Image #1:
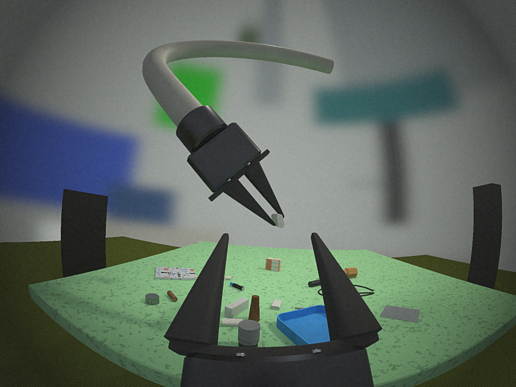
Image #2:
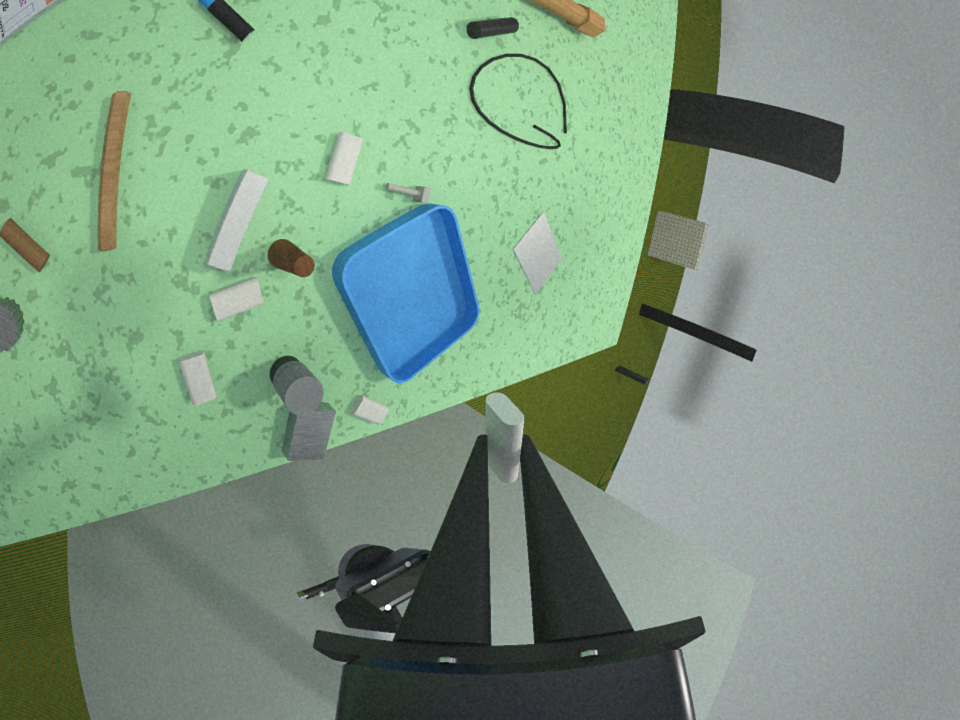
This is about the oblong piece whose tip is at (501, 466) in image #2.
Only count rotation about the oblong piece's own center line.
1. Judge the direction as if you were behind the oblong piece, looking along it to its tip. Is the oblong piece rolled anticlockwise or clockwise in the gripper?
anticlockwise
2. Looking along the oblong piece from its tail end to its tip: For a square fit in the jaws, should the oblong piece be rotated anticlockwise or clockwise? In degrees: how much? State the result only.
28.8° clockwise
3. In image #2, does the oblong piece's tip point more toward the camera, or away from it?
away
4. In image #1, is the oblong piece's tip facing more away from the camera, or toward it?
toward
